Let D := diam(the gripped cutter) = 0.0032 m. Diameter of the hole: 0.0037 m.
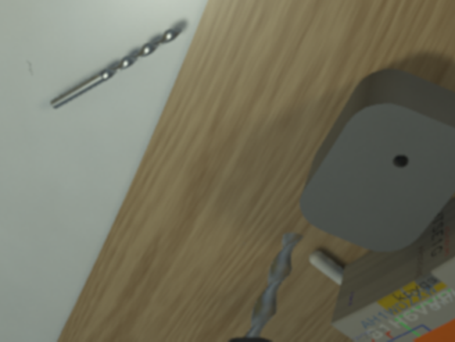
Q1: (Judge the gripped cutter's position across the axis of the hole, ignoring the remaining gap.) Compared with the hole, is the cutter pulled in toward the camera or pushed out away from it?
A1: Pulled in
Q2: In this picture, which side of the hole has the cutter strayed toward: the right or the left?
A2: It has strayed toward the left.
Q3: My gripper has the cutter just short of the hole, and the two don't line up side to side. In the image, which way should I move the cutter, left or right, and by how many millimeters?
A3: Right, 16.7 mm
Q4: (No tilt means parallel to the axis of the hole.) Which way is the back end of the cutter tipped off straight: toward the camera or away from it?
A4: The back end is tipped away from the camera.
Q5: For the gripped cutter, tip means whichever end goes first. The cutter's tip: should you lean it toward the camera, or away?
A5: away
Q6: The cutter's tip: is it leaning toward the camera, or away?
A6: toward
